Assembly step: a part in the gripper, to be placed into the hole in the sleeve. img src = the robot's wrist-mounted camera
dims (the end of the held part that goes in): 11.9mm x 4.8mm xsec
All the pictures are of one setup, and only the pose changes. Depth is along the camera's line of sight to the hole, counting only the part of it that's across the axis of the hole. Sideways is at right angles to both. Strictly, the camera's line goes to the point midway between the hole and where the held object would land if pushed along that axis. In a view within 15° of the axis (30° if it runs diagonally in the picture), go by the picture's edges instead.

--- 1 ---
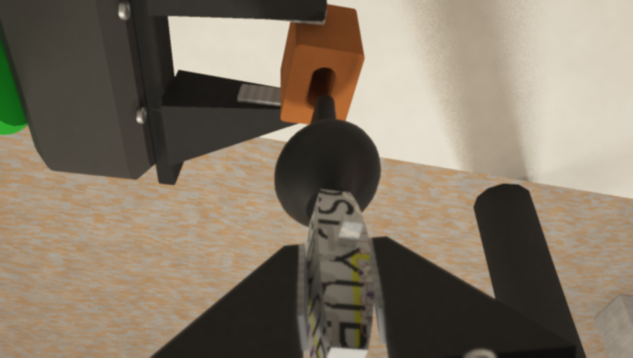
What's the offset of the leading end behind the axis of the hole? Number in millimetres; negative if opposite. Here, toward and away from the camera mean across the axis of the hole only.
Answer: 0.1

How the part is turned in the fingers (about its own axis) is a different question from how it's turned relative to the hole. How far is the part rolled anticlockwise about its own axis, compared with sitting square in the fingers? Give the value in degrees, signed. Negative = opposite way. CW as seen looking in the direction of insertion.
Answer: -17

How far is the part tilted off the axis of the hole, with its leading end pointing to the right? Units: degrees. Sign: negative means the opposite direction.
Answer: 0

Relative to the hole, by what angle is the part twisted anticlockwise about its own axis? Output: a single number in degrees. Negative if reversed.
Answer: 0
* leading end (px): (322, 112)
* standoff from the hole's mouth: 10.1 mm

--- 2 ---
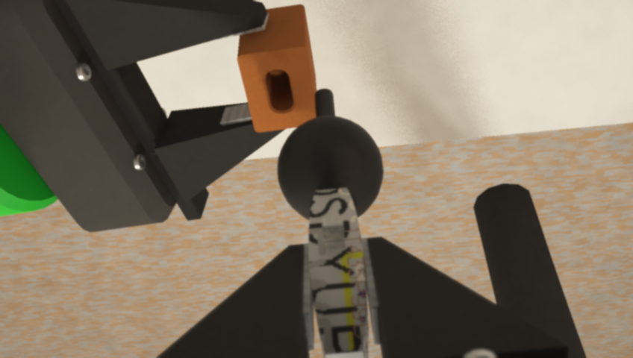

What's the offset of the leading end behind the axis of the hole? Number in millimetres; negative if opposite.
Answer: -2.0

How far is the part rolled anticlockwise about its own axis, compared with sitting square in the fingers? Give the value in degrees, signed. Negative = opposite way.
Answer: 1

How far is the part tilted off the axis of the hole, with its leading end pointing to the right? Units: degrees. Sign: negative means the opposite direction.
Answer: 0

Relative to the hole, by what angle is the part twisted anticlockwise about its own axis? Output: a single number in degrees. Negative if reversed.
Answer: -2
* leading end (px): (325, 105)
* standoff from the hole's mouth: 10.1 mm

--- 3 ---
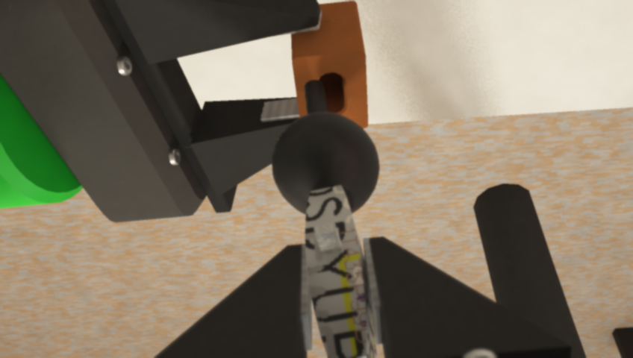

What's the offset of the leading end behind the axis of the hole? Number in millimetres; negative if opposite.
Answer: -2.8

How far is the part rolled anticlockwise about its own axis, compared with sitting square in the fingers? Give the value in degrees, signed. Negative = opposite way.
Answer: 7

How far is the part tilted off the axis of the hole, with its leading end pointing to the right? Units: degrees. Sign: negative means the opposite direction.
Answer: -2

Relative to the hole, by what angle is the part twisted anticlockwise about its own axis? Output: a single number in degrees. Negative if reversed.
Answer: 7
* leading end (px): (316, 96)
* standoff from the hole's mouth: 3.4 mm

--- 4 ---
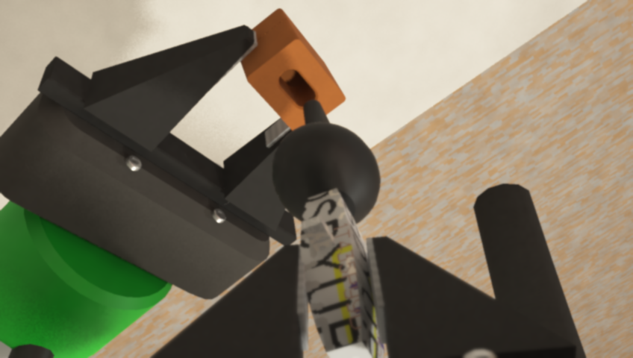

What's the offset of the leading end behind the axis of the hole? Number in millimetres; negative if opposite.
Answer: -0.6

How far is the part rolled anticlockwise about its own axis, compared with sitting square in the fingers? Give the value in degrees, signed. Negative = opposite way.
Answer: 17

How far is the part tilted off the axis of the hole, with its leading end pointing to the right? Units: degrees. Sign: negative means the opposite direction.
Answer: 11

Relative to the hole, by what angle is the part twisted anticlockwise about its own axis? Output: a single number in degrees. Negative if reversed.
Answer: -12
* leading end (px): (317, 116)
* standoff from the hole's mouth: 18.3 mm

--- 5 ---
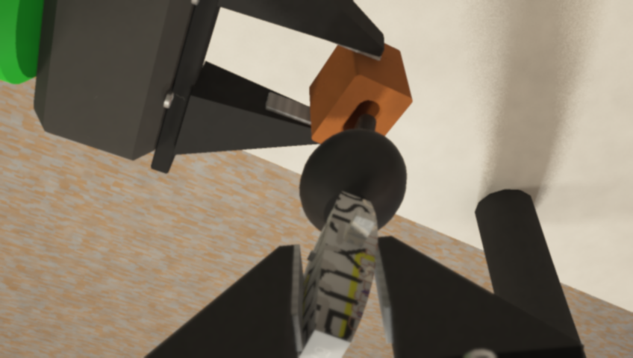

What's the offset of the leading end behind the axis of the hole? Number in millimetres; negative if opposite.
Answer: -3.2

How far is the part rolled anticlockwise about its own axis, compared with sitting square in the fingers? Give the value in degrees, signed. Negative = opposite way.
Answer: -25

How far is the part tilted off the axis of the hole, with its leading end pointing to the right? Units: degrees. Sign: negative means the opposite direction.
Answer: 10

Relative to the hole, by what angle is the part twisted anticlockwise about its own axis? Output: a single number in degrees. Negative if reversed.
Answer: 10
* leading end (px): (362, 131)
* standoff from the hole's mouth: 8.6 mm

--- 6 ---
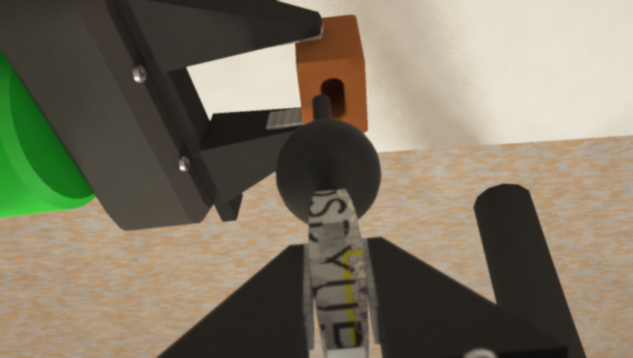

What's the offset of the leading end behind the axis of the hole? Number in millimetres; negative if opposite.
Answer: -4.5

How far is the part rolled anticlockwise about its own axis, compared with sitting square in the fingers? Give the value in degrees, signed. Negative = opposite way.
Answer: 0

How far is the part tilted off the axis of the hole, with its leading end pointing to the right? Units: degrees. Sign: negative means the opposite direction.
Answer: 0

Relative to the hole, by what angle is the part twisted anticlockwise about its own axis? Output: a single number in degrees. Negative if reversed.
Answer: 0
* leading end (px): (322, 111)
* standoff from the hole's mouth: 11.3 mm

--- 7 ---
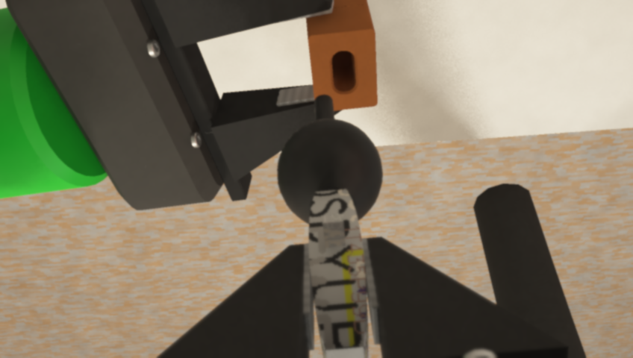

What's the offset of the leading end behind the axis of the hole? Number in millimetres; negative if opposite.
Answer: -1.1

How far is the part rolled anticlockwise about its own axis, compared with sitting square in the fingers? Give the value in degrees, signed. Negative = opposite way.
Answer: 0

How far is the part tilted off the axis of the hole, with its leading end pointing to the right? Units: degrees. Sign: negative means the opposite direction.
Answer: 1

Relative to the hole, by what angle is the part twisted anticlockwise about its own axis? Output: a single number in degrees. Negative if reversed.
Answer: 0
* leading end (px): (324, 111)
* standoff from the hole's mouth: 19.3 mm

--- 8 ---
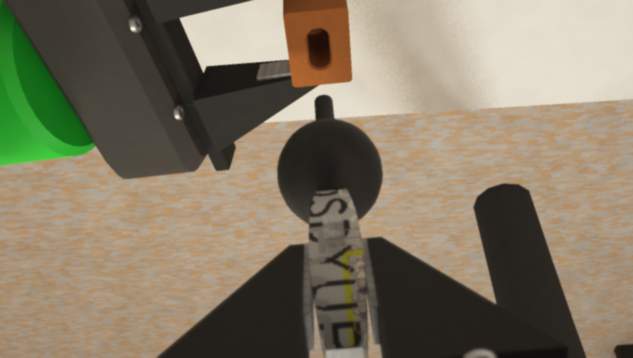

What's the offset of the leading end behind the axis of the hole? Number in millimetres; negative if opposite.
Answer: 0.0

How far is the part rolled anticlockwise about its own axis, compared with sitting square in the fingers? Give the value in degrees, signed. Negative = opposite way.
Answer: 0

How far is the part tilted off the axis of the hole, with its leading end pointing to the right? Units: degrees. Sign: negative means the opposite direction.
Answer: 0

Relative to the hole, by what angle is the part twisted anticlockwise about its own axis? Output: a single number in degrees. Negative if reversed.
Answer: 0
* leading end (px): (324, 111)
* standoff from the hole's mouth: 29.8 mm
